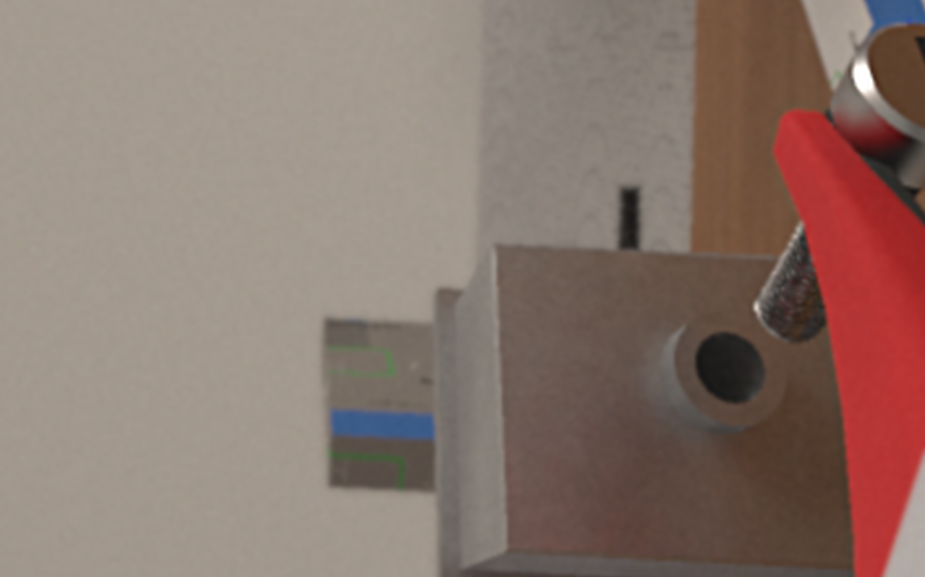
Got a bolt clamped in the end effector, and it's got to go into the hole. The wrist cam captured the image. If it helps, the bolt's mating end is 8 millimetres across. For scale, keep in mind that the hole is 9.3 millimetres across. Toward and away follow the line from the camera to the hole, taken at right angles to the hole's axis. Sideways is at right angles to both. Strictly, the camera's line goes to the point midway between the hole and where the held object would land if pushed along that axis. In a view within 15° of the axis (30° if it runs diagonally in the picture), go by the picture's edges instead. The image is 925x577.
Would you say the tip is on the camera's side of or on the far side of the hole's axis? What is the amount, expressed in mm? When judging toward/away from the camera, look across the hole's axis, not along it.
Far side, 2.3 mm
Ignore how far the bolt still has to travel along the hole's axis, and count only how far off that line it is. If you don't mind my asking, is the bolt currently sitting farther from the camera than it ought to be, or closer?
farther
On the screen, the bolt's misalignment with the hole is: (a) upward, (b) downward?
(a) upward
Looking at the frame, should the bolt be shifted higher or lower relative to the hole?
Lower
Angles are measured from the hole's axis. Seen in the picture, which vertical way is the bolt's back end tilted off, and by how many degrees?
Up, 13°
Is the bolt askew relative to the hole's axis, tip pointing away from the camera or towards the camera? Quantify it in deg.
Towards, 7°
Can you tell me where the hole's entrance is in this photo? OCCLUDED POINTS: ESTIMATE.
[730, 367]
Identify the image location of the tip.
[788, 314]
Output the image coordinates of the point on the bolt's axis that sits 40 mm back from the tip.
[916, 117]
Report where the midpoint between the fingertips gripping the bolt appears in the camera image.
[877, 134]
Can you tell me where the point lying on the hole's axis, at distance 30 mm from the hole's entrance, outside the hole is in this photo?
[818, 314]
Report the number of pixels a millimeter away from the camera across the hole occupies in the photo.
7.0
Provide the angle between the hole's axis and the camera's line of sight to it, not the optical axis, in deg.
22°
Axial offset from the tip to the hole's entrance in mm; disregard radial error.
18.9 mm
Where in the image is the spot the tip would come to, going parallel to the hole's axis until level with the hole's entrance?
[735, 348]
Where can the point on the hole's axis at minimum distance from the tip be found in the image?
[782, 336]
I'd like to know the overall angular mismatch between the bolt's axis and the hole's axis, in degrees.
14°
